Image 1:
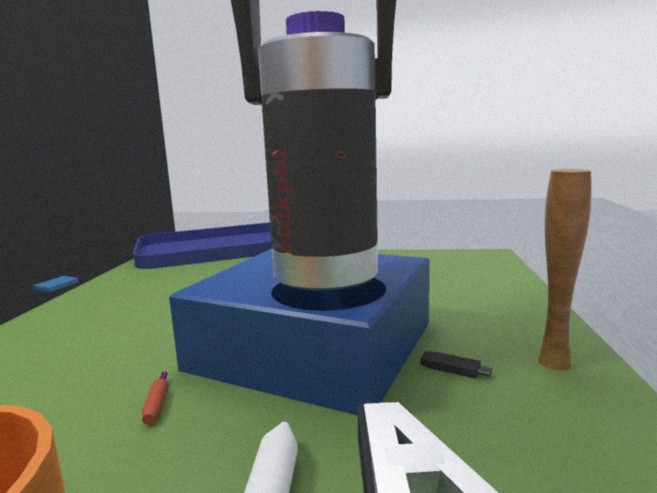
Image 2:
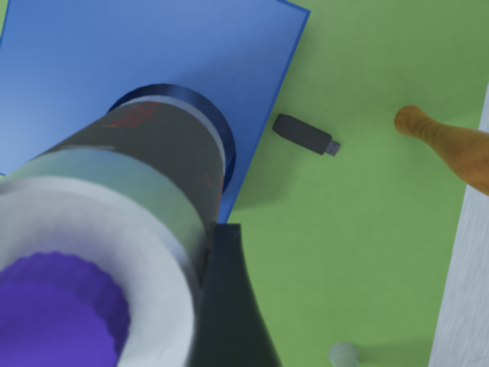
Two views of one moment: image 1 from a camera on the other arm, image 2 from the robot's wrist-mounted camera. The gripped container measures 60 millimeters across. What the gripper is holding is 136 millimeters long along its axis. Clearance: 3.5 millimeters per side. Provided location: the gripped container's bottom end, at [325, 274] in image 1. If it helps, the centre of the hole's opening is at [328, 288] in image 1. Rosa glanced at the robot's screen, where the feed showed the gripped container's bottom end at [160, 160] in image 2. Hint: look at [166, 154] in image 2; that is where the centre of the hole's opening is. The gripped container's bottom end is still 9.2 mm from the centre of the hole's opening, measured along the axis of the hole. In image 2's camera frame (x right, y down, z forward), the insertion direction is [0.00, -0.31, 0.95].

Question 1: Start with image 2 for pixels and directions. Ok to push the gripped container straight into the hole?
Yes. It's lined up and straight, so slide it straight in.

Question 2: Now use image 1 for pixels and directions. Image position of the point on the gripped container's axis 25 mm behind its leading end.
[324, 231]

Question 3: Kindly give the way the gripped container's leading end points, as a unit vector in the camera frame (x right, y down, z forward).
[0.04, 0.97, 0.23]

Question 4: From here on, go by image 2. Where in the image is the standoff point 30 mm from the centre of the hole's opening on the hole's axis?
[154, 172]

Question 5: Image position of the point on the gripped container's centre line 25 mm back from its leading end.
[150, 176]

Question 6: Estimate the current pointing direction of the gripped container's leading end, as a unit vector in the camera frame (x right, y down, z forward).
[0.00, -0.31, 0.95]

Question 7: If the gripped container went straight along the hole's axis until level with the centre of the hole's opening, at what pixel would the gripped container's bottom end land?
[163, 155]

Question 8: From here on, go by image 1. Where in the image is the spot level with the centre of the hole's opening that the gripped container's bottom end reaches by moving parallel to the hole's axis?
[326, 289]

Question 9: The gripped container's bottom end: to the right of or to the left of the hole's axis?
Left

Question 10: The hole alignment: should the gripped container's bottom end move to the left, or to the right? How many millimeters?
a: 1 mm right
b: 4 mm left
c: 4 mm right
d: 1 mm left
a
